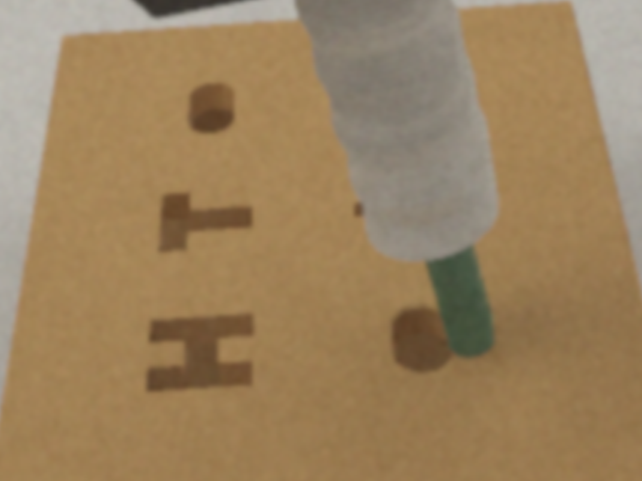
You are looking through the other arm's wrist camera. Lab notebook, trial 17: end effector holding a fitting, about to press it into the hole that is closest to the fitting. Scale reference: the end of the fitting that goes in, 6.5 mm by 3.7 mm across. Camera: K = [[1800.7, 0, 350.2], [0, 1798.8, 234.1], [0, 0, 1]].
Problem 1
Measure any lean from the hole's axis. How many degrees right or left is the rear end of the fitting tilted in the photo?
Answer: 10.5° left.
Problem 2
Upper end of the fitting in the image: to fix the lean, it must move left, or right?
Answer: right
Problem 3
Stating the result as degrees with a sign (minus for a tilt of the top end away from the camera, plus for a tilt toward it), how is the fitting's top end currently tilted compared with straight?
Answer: +1.5°
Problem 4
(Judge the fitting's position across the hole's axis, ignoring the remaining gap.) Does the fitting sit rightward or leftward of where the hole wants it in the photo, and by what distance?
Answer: Rightward, 3.8 mm
